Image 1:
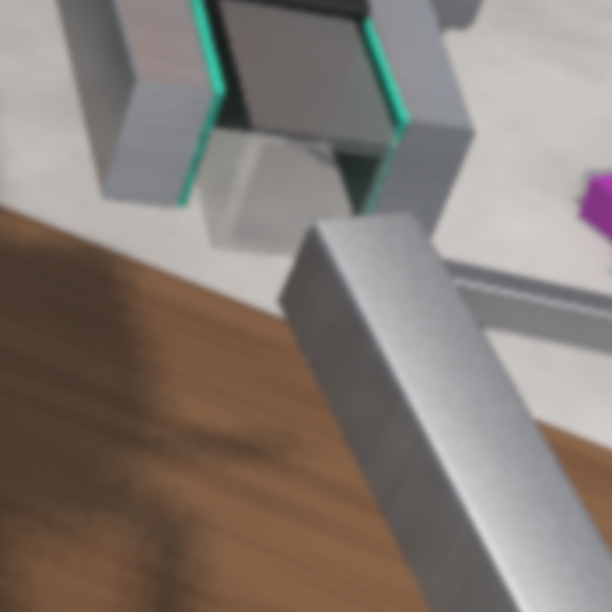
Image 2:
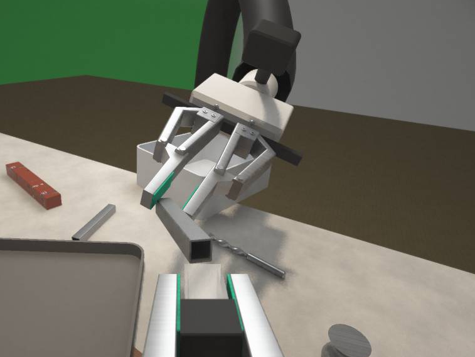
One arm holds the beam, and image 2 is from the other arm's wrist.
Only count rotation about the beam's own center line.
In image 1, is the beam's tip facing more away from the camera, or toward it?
away

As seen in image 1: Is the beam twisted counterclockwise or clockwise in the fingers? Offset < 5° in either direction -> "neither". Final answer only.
clockwise

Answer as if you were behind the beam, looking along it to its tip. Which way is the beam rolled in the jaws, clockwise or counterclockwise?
clockwise
